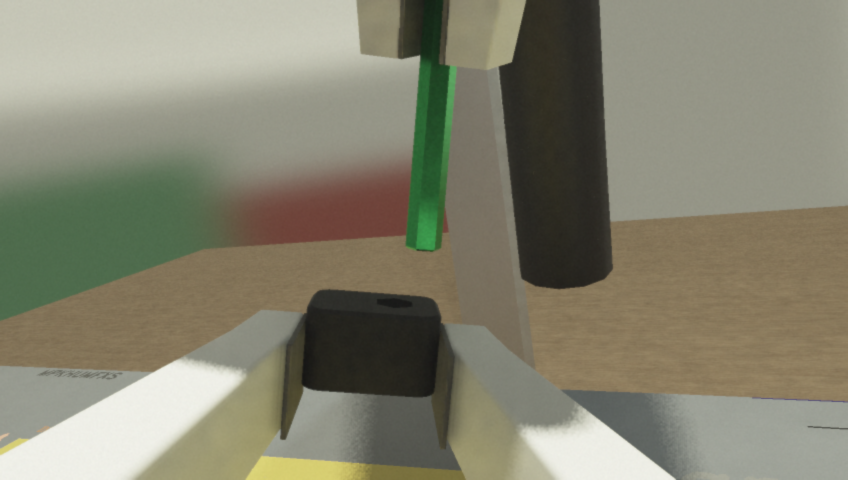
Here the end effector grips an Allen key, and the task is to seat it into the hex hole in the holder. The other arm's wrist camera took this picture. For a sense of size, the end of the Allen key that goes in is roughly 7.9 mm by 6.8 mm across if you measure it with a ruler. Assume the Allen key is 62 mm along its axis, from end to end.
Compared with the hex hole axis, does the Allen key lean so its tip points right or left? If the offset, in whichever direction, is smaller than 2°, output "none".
none
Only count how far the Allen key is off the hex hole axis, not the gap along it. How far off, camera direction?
8.5 mm too far from the camera.
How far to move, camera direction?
8.5 mm toward the camera.
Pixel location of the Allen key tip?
(423, 249)
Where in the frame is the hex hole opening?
(394, 302)
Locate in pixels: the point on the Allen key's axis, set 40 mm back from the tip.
(438, 61)
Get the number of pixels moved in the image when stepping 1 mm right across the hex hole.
4.9
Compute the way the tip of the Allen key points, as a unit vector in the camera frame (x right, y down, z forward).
[-0.08, 0.99, 0.13]
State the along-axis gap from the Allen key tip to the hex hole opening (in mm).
10.4 mm
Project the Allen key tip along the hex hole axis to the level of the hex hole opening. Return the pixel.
(418, 295)
